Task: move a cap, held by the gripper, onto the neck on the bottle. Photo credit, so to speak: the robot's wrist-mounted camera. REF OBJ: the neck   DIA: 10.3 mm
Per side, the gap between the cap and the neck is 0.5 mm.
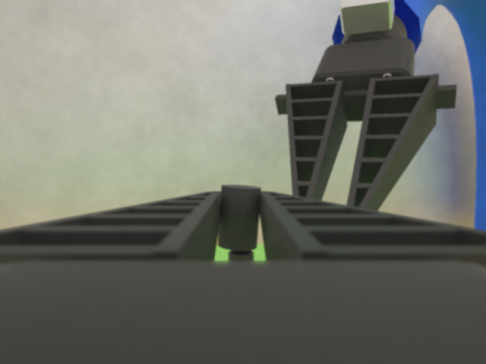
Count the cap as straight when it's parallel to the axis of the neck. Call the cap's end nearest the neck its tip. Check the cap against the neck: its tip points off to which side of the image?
Left
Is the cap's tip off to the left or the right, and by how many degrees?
The left, 4°
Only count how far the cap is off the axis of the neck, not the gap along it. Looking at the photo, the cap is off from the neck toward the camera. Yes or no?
Yes
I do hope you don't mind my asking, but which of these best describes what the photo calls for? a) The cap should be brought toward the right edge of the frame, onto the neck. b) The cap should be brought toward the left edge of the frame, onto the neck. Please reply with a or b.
a
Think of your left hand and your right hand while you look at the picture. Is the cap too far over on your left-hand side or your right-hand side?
It's too far over on the left-hand side.
